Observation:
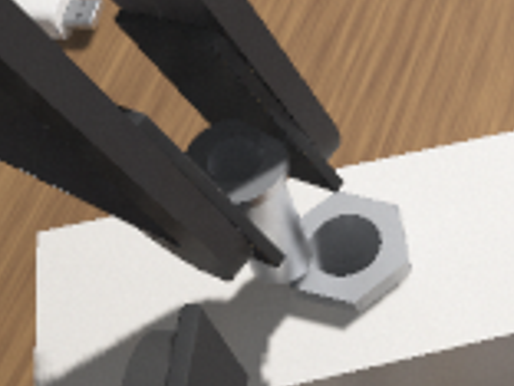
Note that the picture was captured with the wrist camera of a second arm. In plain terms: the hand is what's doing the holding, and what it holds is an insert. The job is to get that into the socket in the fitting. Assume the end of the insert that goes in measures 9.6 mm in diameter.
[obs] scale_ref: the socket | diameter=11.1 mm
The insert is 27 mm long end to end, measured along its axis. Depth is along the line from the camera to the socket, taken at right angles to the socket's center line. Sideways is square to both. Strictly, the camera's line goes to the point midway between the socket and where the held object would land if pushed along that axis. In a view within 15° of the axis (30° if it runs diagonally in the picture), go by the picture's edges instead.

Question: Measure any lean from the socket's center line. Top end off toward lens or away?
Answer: toward

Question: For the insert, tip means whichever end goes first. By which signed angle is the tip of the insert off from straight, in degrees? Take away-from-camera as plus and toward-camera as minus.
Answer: +4.1°

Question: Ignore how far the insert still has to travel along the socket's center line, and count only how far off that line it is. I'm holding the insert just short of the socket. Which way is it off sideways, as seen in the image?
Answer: Left.

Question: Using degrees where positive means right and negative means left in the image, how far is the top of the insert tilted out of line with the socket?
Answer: 3.1°

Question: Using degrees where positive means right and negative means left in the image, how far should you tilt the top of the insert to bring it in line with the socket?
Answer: -3.1°

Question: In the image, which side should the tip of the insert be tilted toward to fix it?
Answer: Right
